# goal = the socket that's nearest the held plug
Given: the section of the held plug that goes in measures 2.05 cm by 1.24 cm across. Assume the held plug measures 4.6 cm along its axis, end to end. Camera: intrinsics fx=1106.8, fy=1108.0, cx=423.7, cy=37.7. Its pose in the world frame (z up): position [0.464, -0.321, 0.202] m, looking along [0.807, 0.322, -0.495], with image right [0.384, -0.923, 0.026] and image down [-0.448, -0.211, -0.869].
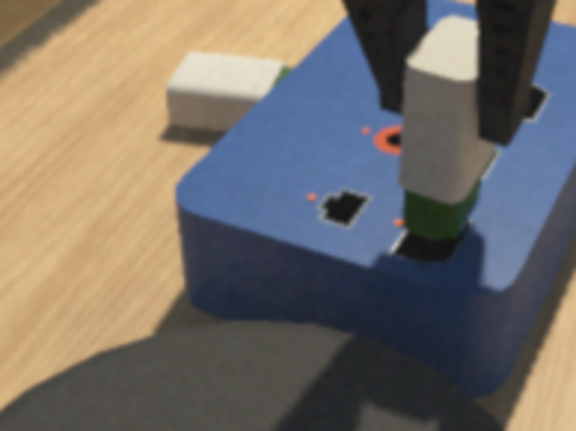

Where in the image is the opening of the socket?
(435, 233)
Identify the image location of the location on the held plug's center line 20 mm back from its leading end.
(449, 144)
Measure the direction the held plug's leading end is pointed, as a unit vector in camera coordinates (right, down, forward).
[-0.06, 0.86, 0.50]
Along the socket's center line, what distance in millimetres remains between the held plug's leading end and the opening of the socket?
4.7 mm
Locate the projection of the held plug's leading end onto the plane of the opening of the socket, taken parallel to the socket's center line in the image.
(442, 228)
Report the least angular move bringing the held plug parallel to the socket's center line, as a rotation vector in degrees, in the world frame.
[-2, 0, 0]
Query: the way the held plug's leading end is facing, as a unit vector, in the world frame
[0.00, 0.04, -1.00]
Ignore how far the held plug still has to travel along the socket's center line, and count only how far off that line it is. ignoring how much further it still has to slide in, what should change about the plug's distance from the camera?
make it closer
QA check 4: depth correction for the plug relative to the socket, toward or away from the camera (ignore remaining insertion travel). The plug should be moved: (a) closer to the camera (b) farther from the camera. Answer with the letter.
a
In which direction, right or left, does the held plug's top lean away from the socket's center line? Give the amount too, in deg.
2° right
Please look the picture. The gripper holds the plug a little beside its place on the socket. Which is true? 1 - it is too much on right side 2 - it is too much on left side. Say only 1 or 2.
1
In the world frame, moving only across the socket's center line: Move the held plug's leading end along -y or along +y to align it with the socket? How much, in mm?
0.9 mm +y
